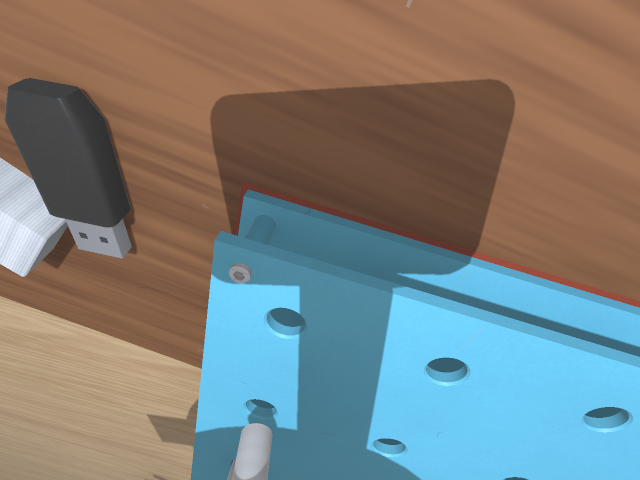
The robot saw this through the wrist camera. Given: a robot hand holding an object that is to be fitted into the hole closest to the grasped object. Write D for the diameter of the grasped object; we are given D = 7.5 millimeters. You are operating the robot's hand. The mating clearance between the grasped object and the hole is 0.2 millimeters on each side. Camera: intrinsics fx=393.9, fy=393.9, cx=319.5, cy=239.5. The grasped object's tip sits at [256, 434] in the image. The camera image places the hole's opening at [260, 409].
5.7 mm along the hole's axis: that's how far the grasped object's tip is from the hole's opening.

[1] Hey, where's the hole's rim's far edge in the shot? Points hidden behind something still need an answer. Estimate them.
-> [258, 417]

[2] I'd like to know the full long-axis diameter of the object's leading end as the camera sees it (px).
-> 31

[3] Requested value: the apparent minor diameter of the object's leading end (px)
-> 22

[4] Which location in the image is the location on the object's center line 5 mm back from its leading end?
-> [253, 453]

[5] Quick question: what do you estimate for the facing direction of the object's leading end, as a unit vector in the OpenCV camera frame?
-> [-0.01, -0.41, 0.91]

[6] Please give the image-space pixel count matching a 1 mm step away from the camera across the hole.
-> 2.1

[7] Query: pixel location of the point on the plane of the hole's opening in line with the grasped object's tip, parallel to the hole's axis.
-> [263, 412]

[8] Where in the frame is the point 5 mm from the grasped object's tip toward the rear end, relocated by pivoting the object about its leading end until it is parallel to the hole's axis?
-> [250, 455]

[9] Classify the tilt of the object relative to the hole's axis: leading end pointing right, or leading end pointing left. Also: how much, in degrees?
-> 7° left

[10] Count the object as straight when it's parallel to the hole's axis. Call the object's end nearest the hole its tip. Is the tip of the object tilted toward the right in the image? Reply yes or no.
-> no

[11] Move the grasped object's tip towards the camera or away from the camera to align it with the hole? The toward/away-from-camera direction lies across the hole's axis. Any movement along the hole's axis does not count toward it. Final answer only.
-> Towards

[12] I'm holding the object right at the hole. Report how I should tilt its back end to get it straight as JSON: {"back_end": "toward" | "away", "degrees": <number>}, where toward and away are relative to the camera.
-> {"back_end": "away", "degrees": 14}

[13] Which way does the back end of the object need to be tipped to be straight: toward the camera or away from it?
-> The back end needs to be tipped away from the camera.
